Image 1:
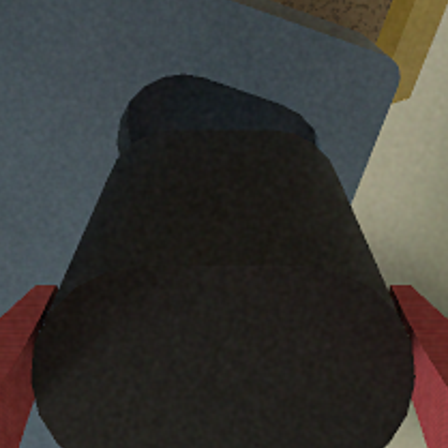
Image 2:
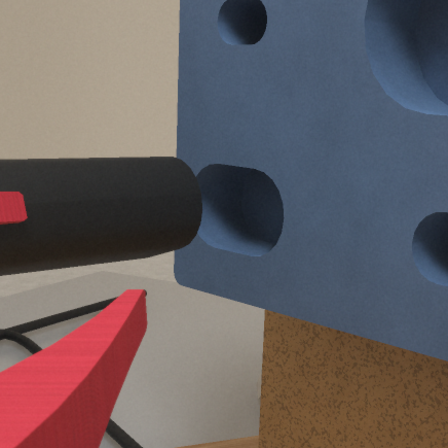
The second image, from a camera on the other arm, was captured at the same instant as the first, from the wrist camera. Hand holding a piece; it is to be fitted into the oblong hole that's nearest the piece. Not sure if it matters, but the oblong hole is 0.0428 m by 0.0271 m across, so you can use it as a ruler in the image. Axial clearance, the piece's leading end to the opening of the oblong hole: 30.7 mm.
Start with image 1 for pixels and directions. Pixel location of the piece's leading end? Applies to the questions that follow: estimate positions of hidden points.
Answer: (223, 203)

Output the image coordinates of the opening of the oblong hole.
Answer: (221, 154)

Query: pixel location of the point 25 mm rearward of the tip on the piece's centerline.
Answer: (223, 244)

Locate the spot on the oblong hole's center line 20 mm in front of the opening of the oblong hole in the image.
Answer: (220, 177)

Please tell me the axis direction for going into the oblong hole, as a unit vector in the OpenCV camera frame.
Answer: [0.00, -0.35, 0.94]

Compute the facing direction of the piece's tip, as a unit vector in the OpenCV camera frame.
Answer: [0.00, -0.35, 0.94]

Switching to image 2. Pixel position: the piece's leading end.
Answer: (154, 209)

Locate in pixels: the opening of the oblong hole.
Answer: (234, 209)

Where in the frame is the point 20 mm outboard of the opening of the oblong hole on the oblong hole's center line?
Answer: (185, 213)

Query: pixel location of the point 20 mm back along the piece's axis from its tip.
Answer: (96, 213)

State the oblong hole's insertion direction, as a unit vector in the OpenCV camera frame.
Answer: [0.66, -0.14, 0.73]

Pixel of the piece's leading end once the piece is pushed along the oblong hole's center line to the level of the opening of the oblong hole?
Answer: (232, 203)

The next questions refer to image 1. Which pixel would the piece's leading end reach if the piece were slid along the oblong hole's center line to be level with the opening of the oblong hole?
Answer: (223, 164)

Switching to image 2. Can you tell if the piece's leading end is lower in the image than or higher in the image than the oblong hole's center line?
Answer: Higher

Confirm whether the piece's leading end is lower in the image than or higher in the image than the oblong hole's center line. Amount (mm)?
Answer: 2.0 mm higher

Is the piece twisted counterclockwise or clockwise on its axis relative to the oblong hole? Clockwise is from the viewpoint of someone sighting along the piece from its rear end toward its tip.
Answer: Counterclockwise

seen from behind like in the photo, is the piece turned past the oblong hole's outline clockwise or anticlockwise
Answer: anticlockwise

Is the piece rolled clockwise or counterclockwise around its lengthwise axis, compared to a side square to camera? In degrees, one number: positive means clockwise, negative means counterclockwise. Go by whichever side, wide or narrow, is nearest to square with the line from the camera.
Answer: -9

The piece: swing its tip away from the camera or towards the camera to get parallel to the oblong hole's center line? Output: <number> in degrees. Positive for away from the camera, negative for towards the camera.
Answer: 0
